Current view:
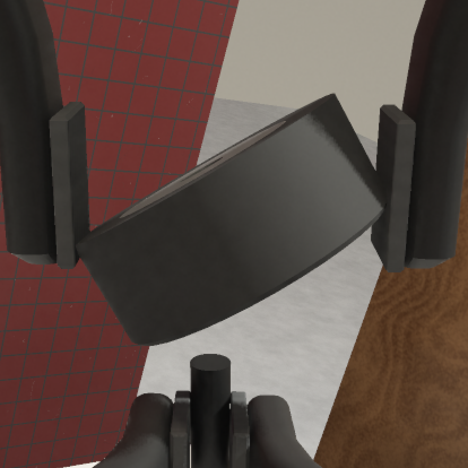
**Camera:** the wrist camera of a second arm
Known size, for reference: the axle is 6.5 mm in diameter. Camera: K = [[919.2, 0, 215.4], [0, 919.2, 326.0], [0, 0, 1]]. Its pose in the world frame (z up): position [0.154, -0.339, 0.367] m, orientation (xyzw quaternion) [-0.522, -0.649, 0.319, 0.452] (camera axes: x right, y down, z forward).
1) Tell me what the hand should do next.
Swing the grasped pulley's back end 30 degrees right and 9 degrees toward the camera, pivoting on its leading end. Shift the grasped pulley 7.1 mm left and 10.1 mm away from the camera. Then guide it straight on.
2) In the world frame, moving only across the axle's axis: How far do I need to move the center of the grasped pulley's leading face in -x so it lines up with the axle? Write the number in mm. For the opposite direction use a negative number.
9.9
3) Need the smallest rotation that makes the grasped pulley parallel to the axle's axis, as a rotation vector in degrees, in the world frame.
[-31, 7, 2]
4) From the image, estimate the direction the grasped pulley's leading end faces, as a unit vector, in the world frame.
[0.13, 0.70, -0.70]
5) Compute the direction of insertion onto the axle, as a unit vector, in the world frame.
[0.00, 0.25, -0.97]
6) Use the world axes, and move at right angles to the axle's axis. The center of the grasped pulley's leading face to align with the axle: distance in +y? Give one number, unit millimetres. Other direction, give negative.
-7.1
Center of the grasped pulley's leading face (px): [259, 270]
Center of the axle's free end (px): [210, 362]
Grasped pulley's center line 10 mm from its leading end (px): [224, 209]
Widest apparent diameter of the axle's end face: 41 px
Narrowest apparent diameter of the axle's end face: 17 px
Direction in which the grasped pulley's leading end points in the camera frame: [0.50, 0.85, 0.20]
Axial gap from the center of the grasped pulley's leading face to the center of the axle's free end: 19.2 mm
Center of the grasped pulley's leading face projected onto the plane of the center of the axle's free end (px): [256, 391]
